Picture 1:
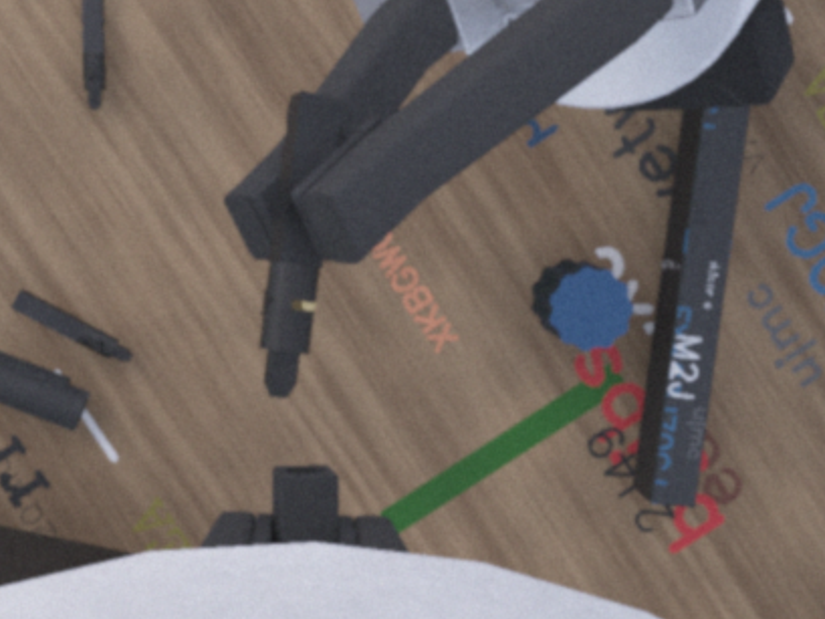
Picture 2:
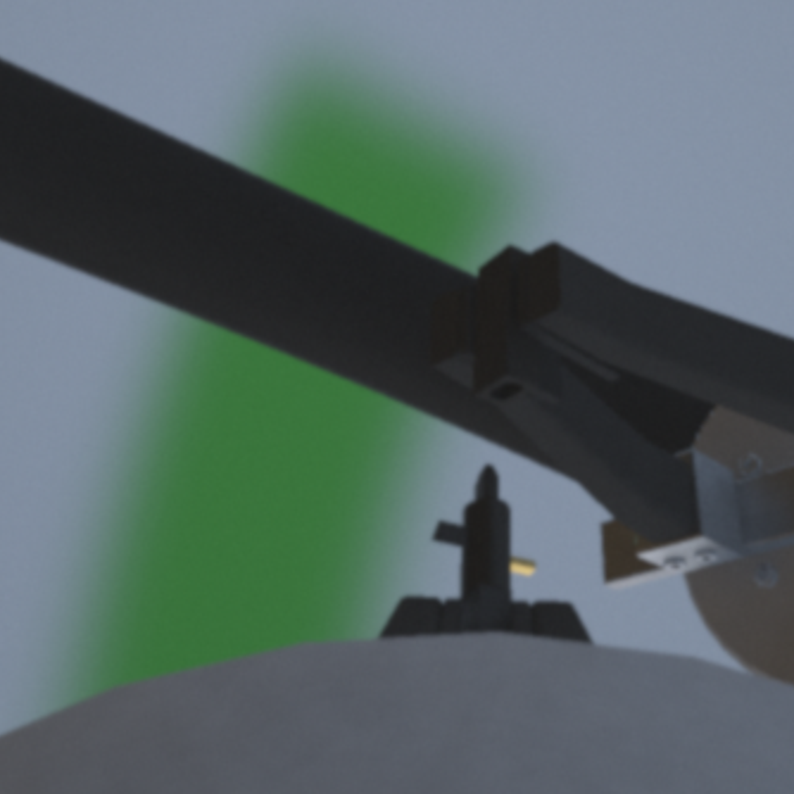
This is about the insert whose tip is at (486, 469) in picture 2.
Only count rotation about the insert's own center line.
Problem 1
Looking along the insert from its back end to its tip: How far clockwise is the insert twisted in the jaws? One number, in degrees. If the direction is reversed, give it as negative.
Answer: 23
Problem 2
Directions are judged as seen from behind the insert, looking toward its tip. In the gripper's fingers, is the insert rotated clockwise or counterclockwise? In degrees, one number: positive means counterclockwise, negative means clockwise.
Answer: -23
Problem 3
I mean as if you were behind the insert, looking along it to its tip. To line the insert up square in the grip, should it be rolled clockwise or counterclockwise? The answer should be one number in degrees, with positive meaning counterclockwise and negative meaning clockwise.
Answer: 23
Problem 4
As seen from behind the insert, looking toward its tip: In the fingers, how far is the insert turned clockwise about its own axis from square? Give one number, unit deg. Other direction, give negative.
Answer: 23
